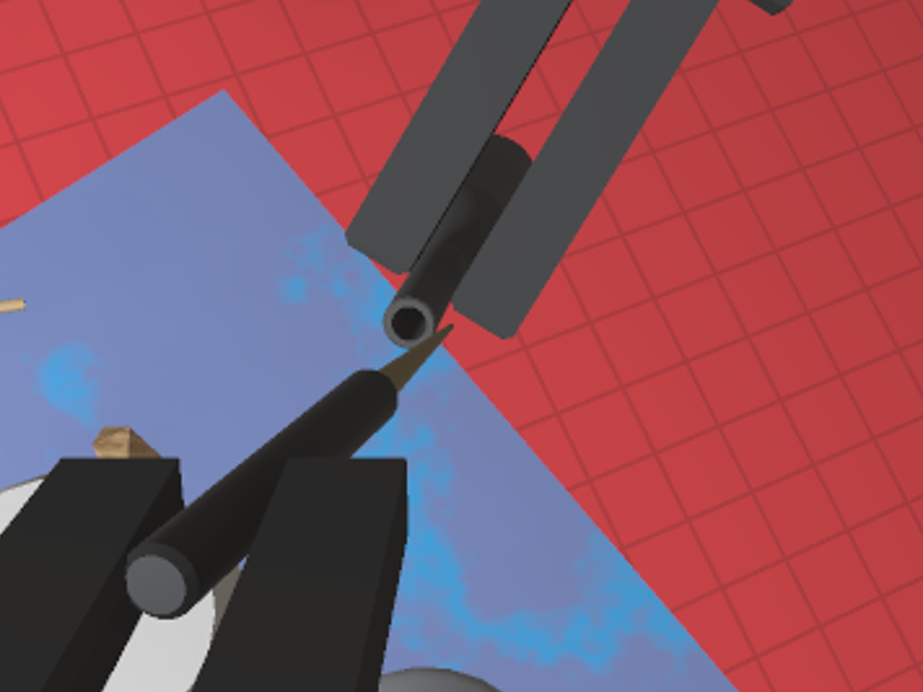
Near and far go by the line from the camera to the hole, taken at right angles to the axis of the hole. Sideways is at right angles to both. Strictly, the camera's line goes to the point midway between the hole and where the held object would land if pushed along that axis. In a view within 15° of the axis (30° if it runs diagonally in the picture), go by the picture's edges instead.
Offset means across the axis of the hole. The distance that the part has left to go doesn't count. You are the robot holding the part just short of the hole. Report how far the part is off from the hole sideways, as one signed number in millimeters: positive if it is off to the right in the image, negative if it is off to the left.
+6.5 mm
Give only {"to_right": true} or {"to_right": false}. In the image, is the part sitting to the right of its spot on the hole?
{"to_right": true}
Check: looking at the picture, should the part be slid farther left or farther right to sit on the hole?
Farther left
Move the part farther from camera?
Yes
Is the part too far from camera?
No
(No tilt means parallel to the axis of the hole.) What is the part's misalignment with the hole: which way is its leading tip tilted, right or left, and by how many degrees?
Right, 8 degrees
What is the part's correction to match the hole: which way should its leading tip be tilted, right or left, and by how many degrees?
Left, 8 degrees
